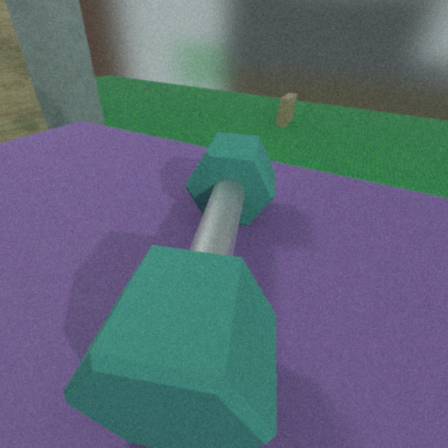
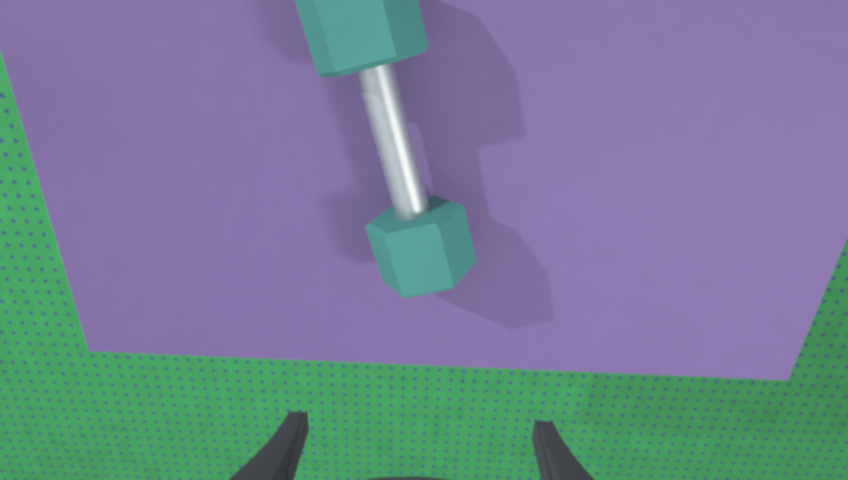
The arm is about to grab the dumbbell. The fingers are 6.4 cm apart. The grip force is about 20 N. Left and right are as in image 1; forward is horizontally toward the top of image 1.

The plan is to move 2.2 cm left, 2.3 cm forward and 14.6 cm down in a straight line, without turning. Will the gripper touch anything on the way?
No
